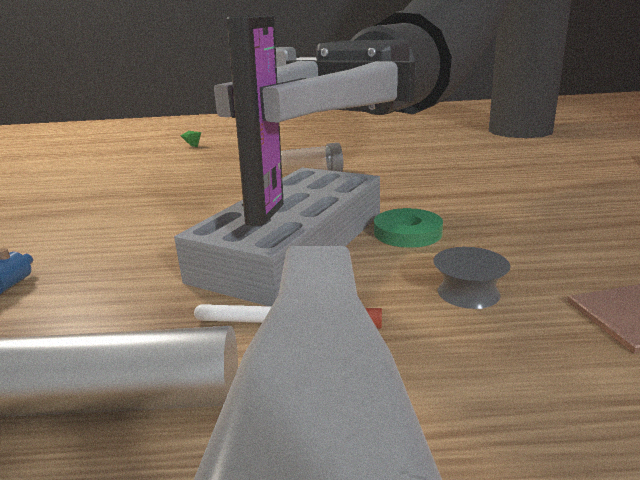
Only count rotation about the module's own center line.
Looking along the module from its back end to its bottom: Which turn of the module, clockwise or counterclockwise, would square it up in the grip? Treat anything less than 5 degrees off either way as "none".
Clockwise
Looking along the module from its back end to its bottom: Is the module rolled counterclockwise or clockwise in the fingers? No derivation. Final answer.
Counterclockwise
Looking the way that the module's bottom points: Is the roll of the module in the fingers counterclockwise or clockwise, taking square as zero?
Counterclockwise
